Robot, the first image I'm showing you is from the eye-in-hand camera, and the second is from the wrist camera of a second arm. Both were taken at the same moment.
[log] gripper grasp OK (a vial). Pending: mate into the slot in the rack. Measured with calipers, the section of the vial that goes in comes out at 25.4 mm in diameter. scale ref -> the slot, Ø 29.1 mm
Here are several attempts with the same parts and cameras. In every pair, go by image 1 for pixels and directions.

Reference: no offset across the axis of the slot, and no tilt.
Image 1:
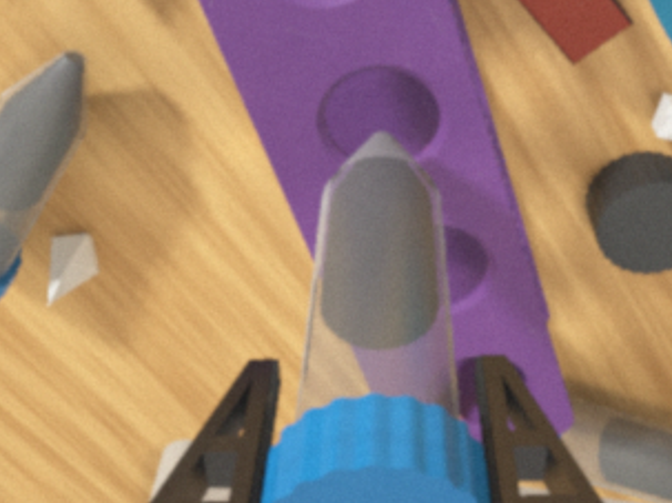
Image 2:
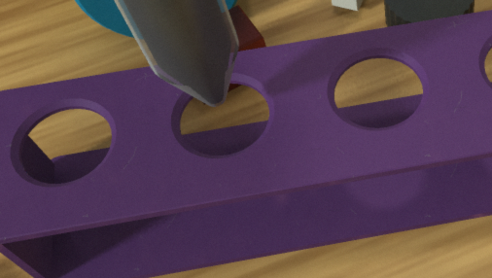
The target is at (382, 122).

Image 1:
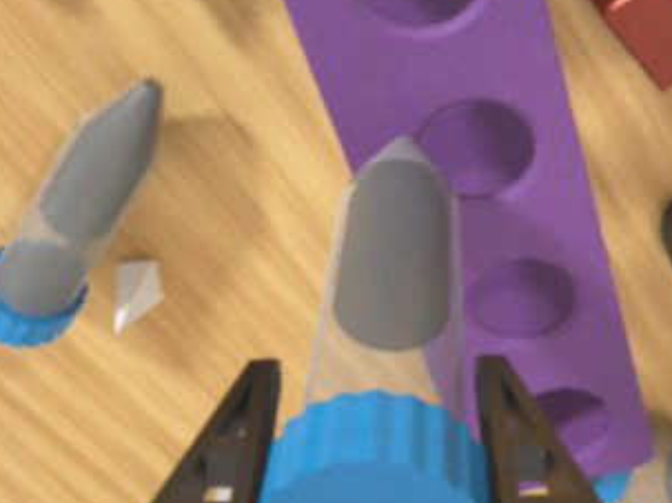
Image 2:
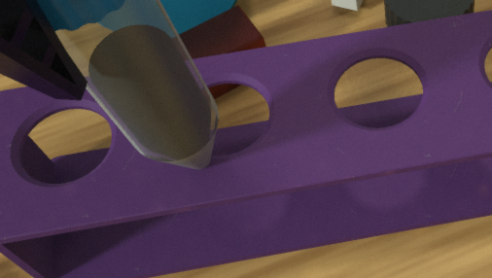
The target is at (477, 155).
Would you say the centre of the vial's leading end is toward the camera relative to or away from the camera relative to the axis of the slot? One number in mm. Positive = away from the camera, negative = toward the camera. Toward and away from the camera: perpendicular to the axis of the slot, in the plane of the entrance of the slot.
-4.9
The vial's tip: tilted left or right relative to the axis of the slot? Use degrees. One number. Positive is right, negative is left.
3

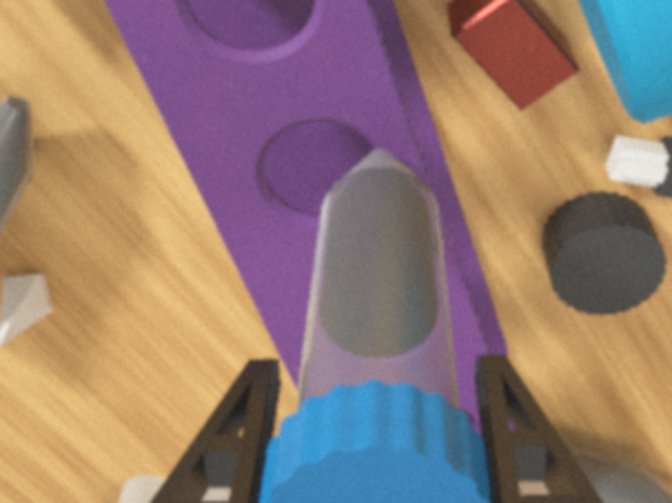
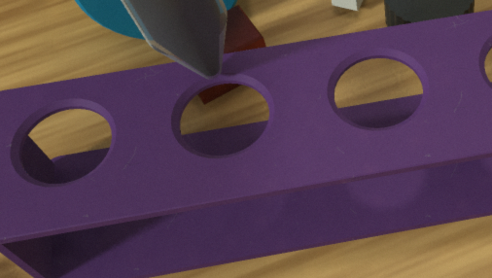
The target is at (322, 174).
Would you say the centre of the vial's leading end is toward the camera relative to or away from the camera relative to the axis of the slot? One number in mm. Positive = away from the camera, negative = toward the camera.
-7.3

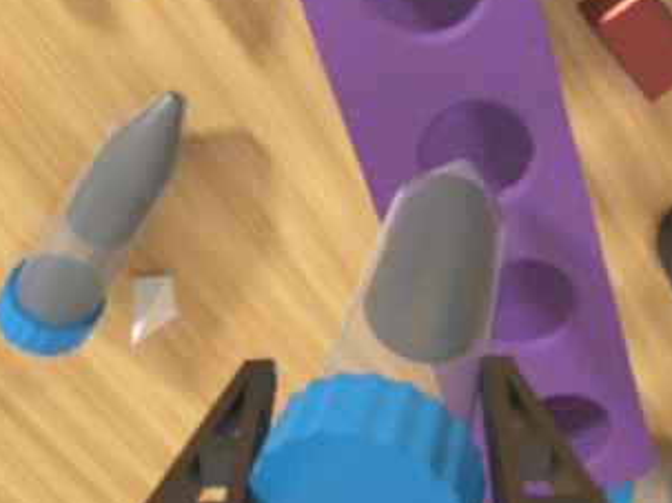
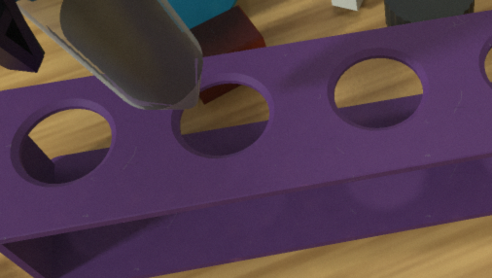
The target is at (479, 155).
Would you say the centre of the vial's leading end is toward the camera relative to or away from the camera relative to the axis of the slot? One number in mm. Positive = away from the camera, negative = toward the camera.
-6.1
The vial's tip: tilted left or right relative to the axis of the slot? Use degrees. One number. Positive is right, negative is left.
13

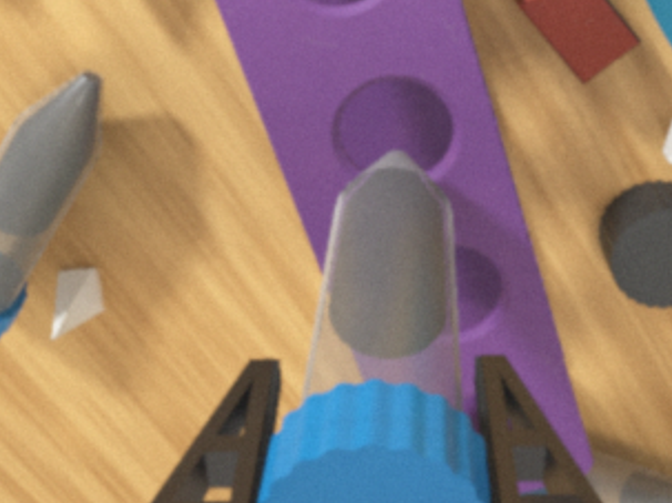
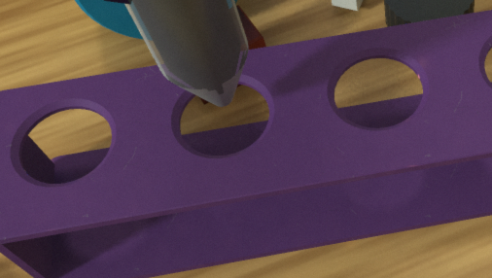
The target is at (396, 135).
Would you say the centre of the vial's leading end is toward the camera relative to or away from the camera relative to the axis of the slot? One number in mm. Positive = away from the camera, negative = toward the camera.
2.3
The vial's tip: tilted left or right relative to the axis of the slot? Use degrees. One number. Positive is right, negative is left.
2

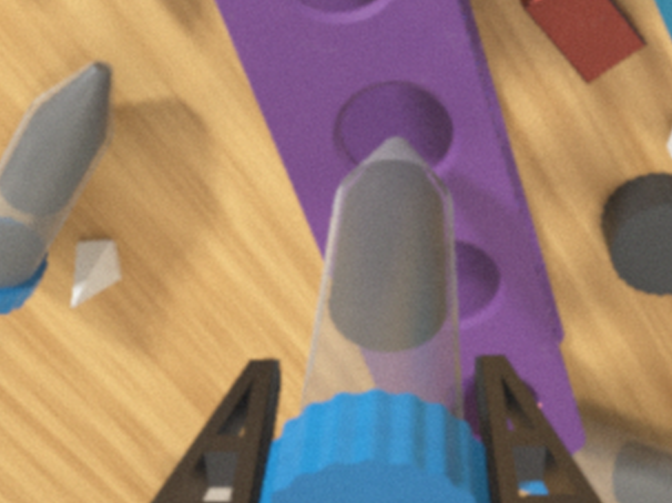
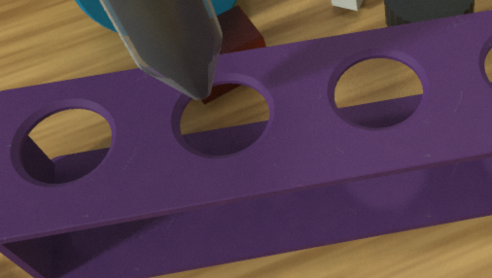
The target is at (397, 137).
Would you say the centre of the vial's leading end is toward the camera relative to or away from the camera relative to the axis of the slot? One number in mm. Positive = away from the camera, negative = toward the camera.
-4.2
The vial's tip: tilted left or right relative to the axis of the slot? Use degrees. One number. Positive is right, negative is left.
0
